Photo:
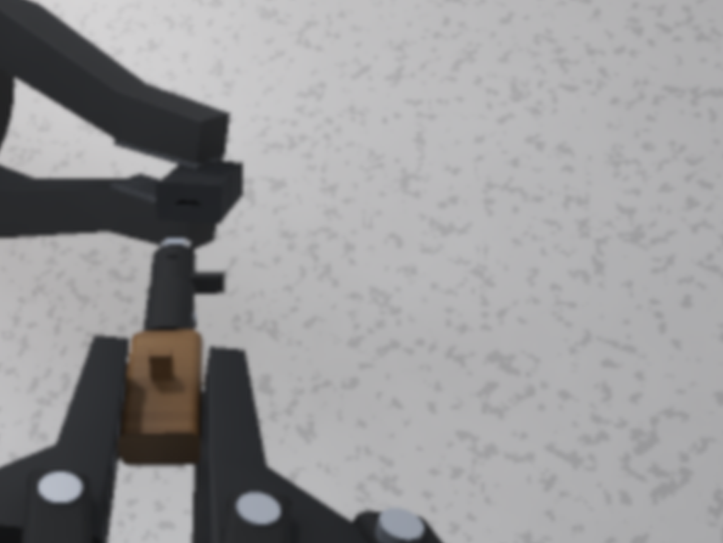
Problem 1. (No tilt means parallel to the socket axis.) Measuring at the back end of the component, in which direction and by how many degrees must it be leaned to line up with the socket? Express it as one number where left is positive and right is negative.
+14°
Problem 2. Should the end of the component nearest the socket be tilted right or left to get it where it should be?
right
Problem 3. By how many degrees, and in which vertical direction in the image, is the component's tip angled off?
10° up
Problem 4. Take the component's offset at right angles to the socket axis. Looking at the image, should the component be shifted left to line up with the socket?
Yes
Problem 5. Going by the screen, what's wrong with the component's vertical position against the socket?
It's high
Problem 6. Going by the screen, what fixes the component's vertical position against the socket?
Bring it lower
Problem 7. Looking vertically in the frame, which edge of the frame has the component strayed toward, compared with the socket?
The top edge
